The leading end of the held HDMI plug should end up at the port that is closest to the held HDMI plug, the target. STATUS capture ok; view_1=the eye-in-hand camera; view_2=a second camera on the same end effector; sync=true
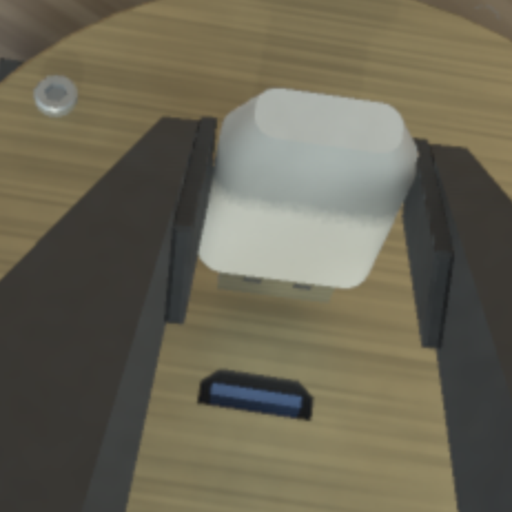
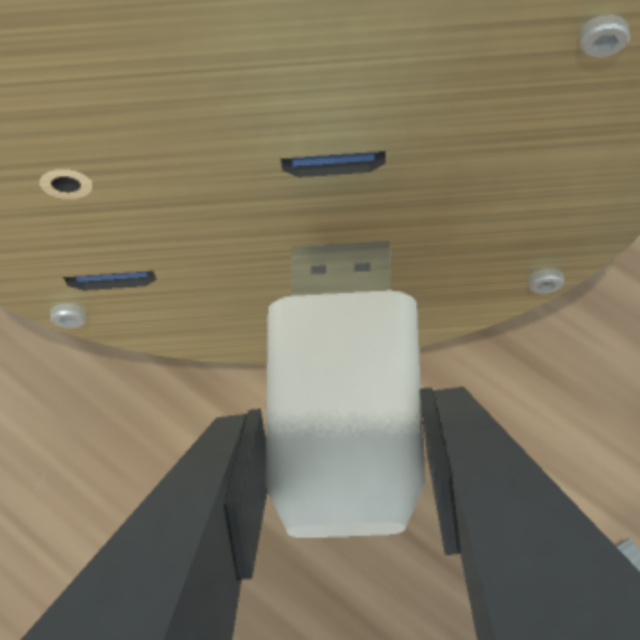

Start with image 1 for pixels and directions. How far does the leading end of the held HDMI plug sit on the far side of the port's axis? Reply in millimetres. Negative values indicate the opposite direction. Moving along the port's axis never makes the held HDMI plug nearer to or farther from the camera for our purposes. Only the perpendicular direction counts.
12.5
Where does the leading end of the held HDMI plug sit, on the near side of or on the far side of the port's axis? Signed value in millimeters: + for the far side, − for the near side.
12.5
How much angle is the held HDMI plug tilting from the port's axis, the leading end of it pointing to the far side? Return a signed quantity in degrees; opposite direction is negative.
-1
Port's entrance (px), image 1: (256, 393)
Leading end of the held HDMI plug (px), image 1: (274, 280)
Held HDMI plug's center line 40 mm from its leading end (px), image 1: (327, 127)
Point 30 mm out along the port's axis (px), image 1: (278, 306)
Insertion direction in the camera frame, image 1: [-0.12, 0.54, 0.83]
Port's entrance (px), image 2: (333, 165)
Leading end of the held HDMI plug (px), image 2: (341, 250)
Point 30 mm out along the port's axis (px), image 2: (346, 361)
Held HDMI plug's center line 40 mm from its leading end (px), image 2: (345, 519)
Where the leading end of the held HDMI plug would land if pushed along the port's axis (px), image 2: (339, 214)
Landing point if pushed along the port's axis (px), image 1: (270, 298)
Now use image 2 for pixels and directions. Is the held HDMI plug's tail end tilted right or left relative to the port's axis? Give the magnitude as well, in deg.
Left, 3°
